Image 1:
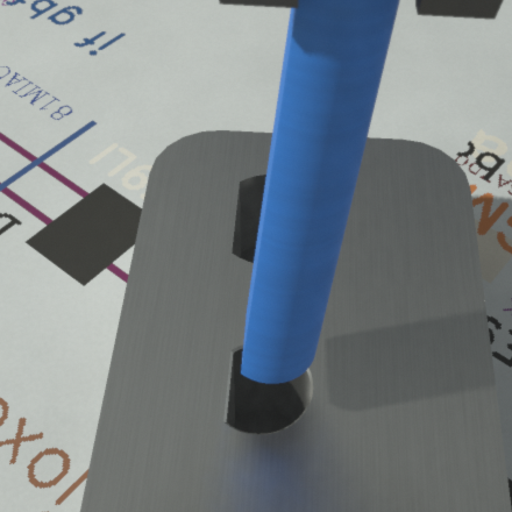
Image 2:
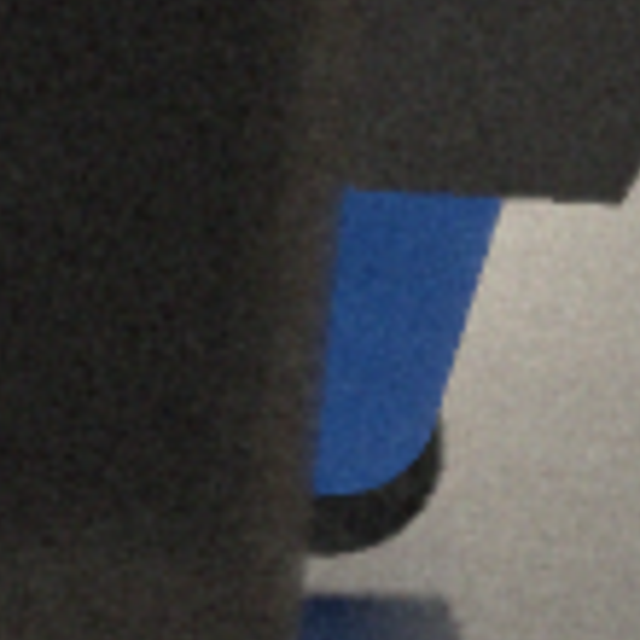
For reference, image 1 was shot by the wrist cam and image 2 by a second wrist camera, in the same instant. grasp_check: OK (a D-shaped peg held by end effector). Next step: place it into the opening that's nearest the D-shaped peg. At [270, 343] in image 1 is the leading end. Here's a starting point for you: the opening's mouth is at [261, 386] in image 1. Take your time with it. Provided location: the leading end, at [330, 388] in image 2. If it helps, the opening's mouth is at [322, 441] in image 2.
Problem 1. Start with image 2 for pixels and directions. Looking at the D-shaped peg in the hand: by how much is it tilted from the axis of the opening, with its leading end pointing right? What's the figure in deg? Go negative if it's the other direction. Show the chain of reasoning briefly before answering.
Leading end at [330, 388]
20 mm back along its center line: [354, 261]
If it were straight, that would be at [337, 224]
The difference has a component of 19.0 px right
At about 19.97 px/mm, that's 19.0 / 19.97 = 1.0 mm
Its back end leans asin(1.0 / 20) = 3° that way, so its leading end points left
Answer: -3

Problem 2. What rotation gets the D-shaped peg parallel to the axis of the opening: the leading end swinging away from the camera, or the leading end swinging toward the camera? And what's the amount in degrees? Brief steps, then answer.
Leading end at [330, 388]
20 mm back along its center line: [354, 261]
If it were straight, that would be at [337, 224]
The difference has a component of 34.6 px toward the camera
At about 18.12 px/mm, that's 34.6 / 18.12 = 1.9 mm
Its back end leans asin(1.9 / 20) = 5° that way, so its leading end points away from the camera
Answer: Toward, 5 degrees

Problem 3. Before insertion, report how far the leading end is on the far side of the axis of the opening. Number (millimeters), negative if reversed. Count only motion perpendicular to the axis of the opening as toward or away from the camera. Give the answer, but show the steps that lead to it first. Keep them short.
Image 2: leading end at [330, 388], opening at [322, 441]
Image 1: leading end at [270, 343], opening at [261, 386]
Let g be the gap along the axis, d the offset away from image 2's camera, and s the offset to the right in image 2
s ≈ 0.3 mm
In image 2 it looks 3.0 mm out along the axis: 0.39 g + 0.92 d = 3.0
In image 1 it looks 5.6 mm out along the axis: 0.51 g + 0.86 s = 5.6
Solving: g = 10.5 mm, d = -1.2 mm
Answer: -1.2
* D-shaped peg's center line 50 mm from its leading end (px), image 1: [324, 43]
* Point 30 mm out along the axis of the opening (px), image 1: [262, 255]
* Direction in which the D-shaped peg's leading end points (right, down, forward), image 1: [-0.16, 0.73, 0.67]
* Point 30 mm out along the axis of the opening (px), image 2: [331, 207]
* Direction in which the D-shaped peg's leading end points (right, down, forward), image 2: [-0.17, 0.15, 0.97]
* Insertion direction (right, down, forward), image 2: [-0.12, 0.25, 0.96]
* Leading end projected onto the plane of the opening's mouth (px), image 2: [327, 460]
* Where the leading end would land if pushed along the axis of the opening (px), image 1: [269, 384]
